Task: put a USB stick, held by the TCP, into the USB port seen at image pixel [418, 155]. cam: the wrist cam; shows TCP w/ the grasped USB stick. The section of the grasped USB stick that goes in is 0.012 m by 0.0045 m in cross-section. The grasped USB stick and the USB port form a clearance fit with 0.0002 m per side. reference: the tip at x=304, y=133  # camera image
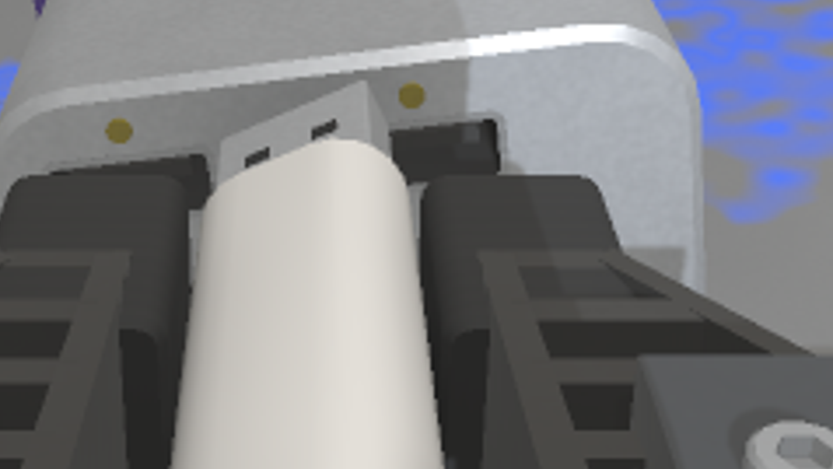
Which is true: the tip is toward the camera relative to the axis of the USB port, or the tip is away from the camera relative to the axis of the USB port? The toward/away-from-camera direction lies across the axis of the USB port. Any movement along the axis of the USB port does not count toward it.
Toward

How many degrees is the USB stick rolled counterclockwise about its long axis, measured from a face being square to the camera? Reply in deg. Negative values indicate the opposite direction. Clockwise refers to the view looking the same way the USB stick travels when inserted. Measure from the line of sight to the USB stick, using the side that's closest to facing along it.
25

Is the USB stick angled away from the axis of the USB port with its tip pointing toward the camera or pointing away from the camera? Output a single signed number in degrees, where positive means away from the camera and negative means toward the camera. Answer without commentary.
0

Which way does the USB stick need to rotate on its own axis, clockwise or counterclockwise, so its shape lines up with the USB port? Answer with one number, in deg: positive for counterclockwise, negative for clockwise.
-18

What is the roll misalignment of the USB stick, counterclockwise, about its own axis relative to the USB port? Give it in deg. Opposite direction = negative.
18

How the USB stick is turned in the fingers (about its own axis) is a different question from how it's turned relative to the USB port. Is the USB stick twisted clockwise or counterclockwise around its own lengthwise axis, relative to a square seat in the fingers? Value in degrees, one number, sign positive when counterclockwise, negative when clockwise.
25

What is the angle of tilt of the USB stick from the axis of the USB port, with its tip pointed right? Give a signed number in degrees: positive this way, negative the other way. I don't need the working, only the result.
0
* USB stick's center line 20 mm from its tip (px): x=304, y=274
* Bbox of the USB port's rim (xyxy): [334, 117, 501, 192]
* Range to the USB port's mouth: 11.7 cm
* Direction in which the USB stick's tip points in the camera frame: [0.00, -0.43, 0.90]
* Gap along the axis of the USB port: 1.4 mm
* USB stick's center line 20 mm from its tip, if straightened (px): x=304, y=274
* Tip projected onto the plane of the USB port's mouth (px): x=304, y=125
